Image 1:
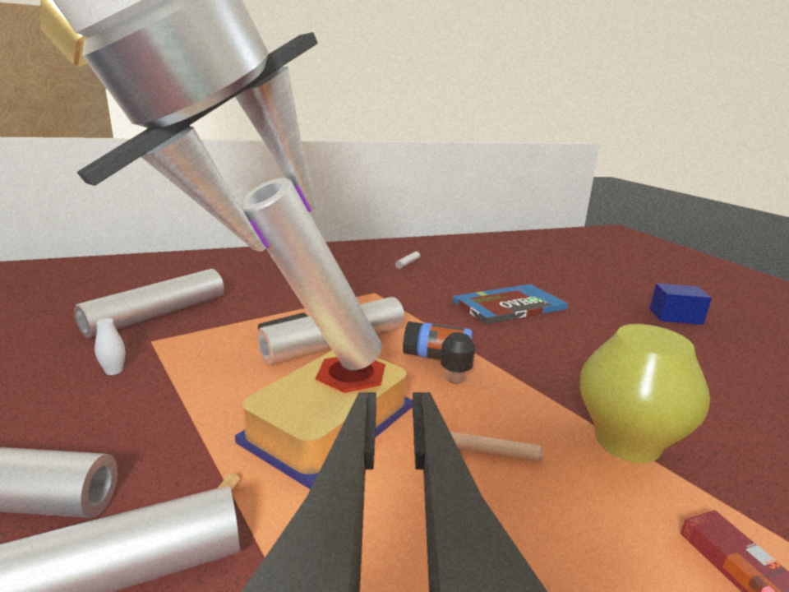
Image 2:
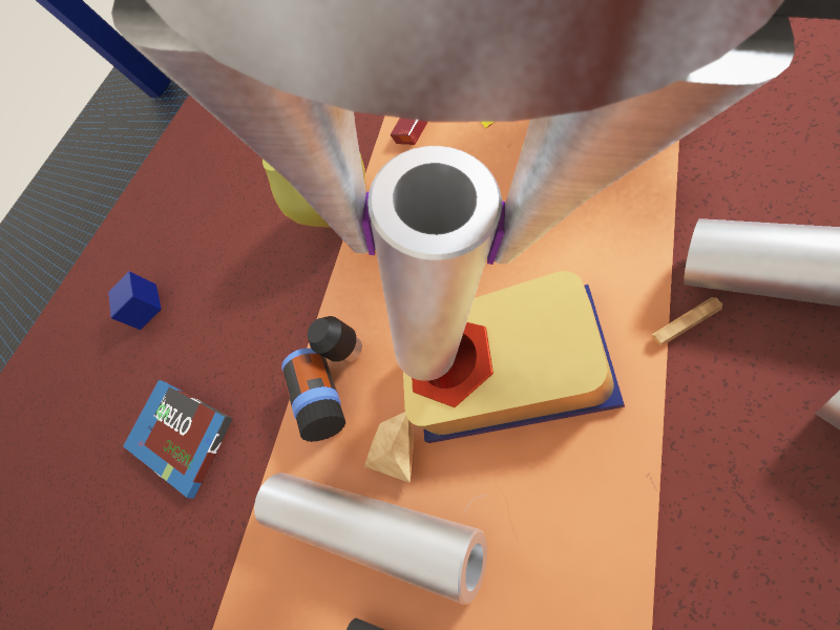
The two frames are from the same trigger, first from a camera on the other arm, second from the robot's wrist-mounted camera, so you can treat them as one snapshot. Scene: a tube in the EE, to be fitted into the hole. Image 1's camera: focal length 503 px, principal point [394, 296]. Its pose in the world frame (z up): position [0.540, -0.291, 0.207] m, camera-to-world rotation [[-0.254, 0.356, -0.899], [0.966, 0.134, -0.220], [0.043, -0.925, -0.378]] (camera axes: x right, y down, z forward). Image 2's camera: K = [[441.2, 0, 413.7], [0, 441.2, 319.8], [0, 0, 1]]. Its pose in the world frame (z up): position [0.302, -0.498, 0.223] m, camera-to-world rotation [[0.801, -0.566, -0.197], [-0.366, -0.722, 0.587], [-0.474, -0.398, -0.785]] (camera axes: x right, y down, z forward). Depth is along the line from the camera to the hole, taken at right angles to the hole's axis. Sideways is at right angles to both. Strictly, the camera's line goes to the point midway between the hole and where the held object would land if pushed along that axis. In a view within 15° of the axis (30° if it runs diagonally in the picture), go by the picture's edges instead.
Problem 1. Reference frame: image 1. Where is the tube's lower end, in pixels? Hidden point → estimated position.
[360, 352]
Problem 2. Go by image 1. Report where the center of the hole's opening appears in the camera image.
[351, 370]
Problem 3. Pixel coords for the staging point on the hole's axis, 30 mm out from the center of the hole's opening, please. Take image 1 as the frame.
[351, 330]
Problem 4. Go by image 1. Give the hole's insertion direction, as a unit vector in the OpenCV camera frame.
[-0.04, 0.92, 0.38]
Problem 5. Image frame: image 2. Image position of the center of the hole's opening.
[448, 359]
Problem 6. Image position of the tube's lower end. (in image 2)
[425, 350]
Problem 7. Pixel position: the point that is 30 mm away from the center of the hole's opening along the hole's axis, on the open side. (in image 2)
[420, 337]
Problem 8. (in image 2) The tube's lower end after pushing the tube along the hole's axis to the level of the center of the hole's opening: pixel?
[435, 358]
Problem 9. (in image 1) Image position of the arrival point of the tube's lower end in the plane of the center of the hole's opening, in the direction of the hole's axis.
[360, 367]
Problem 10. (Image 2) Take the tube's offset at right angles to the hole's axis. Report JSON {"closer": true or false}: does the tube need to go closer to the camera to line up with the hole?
{"closer": true}
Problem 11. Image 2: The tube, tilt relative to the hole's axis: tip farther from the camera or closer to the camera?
Farther
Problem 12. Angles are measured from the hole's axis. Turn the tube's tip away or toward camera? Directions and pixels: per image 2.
toward
